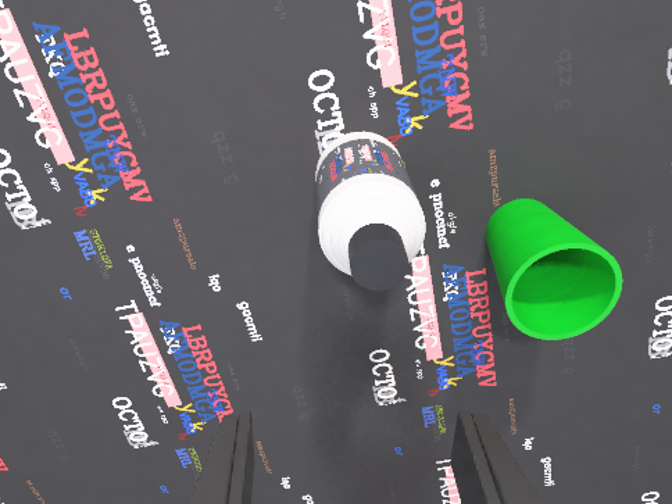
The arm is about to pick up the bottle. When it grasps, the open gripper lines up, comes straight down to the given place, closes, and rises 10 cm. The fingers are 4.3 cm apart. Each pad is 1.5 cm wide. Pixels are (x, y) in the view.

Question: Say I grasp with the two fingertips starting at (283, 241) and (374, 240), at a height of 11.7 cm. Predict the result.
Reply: A finger hits the bottle on the way in.
